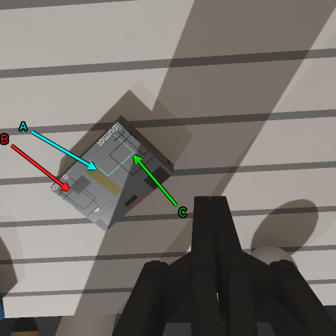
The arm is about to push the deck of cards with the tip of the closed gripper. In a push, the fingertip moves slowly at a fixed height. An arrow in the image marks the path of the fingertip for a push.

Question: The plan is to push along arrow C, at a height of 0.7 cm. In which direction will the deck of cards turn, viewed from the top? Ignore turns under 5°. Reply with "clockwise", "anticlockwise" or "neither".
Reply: anticlockwise
